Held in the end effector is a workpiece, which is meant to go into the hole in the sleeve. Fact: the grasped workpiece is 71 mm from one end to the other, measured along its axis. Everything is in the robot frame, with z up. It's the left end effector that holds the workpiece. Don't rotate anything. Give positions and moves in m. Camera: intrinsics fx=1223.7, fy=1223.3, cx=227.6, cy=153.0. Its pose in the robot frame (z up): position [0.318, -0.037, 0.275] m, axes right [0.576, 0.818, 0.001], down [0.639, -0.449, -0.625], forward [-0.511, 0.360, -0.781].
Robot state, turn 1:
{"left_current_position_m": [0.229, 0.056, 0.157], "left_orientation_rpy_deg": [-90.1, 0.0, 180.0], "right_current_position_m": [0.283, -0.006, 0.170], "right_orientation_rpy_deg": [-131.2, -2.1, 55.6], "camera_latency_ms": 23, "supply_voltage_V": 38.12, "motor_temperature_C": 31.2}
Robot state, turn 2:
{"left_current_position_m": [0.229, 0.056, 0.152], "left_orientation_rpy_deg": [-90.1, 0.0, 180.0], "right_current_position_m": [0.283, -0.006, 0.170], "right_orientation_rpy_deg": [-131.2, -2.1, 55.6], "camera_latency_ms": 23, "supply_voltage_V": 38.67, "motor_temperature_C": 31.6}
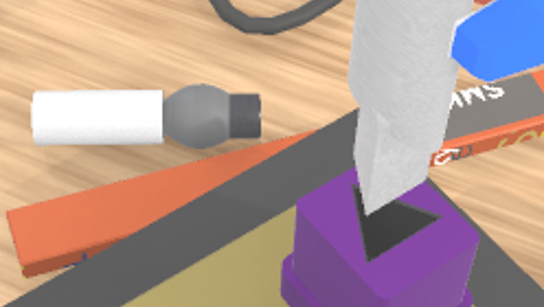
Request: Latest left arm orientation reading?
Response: [-90.1, 0.0, 180.0]
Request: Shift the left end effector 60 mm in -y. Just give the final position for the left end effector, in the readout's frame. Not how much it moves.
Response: [0.229, -0.004, 0.152]
